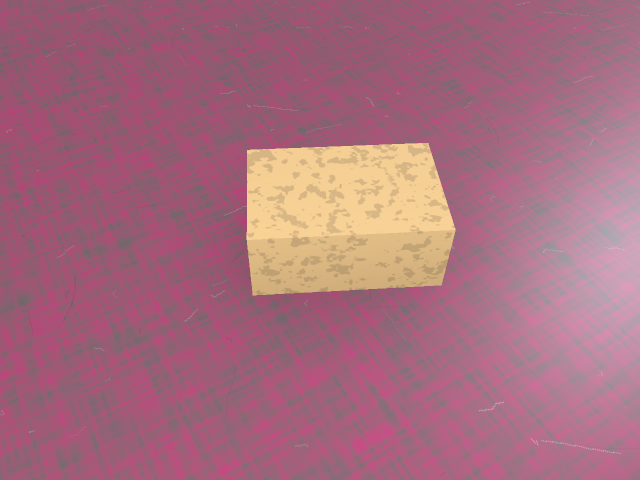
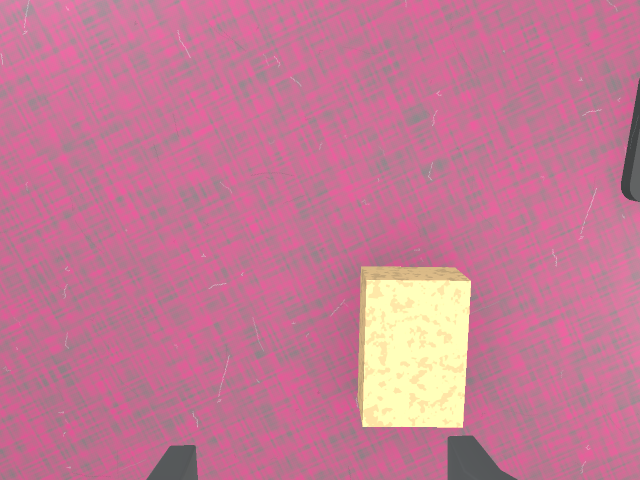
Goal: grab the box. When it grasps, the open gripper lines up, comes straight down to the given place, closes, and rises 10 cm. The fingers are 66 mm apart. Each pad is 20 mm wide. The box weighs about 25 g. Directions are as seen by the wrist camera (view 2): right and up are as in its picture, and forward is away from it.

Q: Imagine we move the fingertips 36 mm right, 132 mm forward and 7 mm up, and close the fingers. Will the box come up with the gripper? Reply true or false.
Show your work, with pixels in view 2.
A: Open fingertips: (327, 353) and (460, 349)
Their height above the table: 9 mm
Way in: clear.
The fingers overlap it by 21 mm from their tips.
Width at the pads: 46 mm
Once gripped, the pads press on it head-on.
Weight: about 25 g
Center of mass: (410, 344), 6 mm horizontally from the middle of where it's gripped
The pads can hold that.
Answer: true
